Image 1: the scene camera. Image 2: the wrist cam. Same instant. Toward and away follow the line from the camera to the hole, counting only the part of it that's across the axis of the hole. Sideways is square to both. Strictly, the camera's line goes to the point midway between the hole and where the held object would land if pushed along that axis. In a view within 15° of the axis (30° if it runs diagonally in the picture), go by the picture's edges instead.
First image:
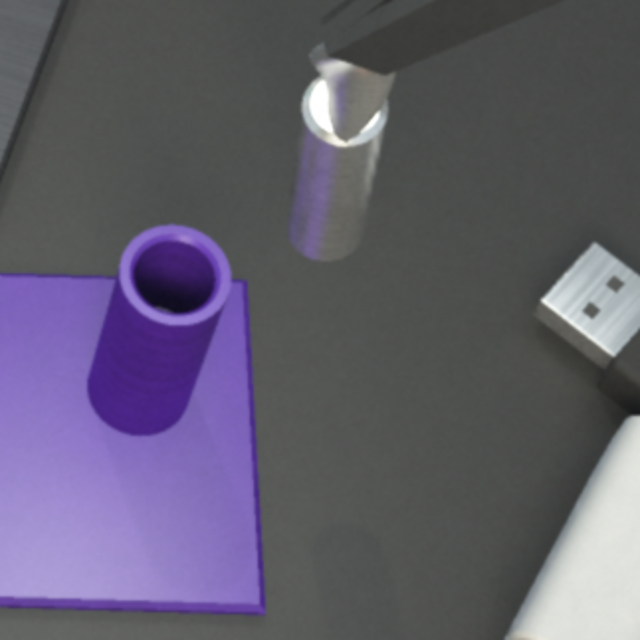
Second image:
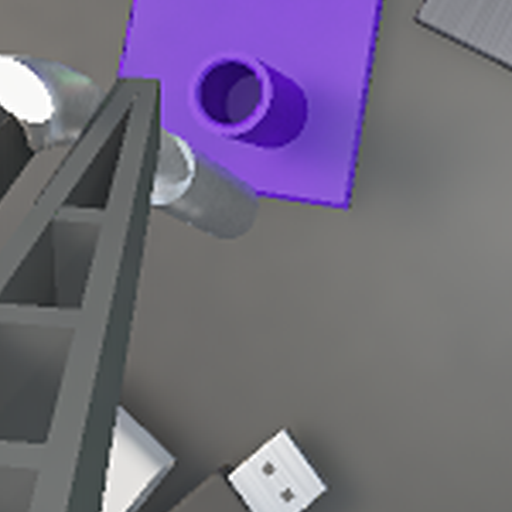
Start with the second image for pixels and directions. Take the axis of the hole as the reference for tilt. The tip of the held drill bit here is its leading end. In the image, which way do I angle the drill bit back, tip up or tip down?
Tip up

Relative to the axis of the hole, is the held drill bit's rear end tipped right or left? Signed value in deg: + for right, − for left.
-3

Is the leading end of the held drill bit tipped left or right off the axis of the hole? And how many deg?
Right, 3°

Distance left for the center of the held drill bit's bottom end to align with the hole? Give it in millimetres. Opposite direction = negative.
2

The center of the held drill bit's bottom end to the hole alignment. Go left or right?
Left

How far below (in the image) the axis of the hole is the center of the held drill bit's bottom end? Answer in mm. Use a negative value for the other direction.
18

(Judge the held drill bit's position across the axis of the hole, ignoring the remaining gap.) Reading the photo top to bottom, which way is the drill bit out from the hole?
Toward the bottom
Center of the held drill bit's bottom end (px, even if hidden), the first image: (324, 228)
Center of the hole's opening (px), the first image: (175, 274)
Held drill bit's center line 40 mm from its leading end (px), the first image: (349, 82)
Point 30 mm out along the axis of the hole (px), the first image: (213, 155)
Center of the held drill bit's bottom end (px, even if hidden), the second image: (230, 209)
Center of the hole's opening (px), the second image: (229, 92)
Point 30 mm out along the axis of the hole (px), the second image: (178, 70)
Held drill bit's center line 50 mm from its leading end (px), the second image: (114, 143)
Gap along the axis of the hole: 4 mm
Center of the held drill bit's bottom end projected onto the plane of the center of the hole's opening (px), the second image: (236, 209)
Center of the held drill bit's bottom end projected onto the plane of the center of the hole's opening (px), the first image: (318, 244)

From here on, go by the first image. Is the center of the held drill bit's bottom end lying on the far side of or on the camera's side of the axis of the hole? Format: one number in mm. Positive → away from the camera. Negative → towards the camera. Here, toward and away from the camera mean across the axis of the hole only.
10
